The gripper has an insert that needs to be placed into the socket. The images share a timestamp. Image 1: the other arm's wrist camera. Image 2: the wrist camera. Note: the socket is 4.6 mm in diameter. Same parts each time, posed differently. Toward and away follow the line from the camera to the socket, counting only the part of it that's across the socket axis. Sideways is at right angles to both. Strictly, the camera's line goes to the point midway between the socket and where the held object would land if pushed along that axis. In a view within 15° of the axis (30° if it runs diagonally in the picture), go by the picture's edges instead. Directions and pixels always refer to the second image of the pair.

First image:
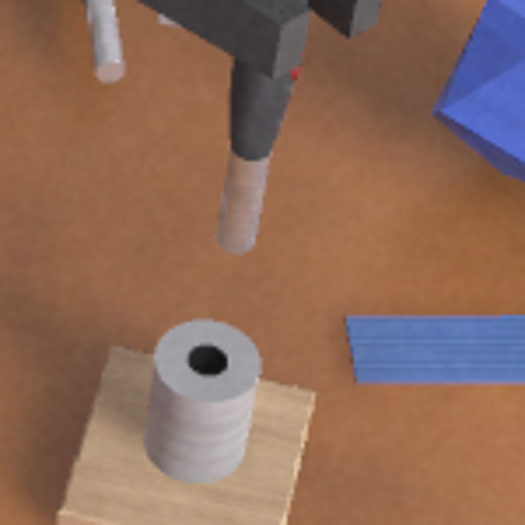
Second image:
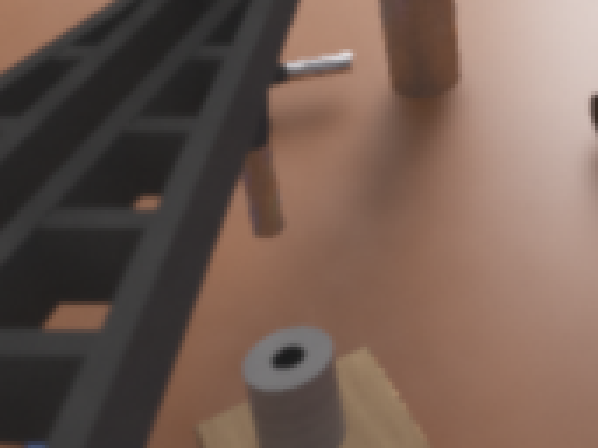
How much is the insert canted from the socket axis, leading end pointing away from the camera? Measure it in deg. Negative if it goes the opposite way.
0

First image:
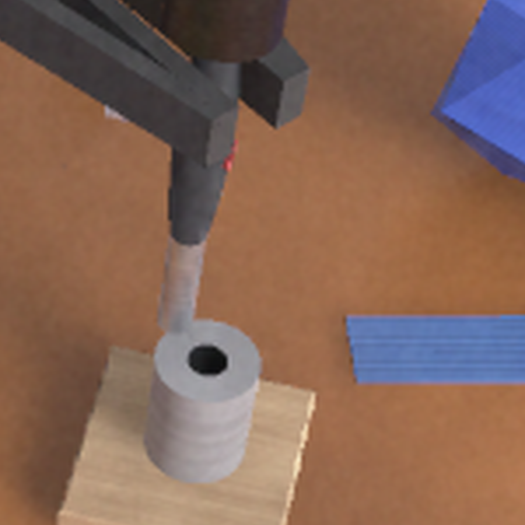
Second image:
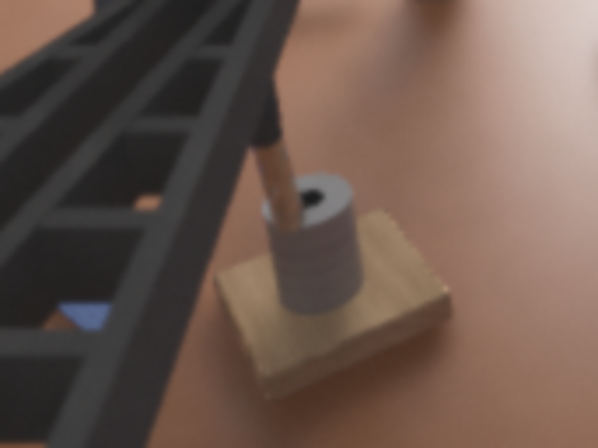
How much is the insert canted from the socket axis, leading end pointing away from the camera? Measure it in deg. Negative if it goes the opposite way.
1

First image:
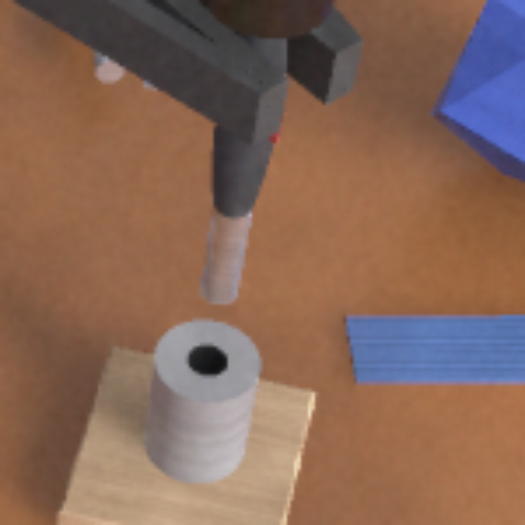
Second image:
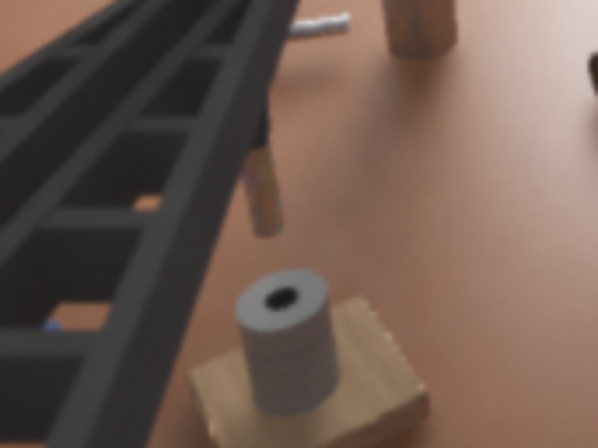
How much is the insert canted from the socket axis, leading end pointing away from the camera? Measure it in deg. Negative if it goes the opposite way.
0
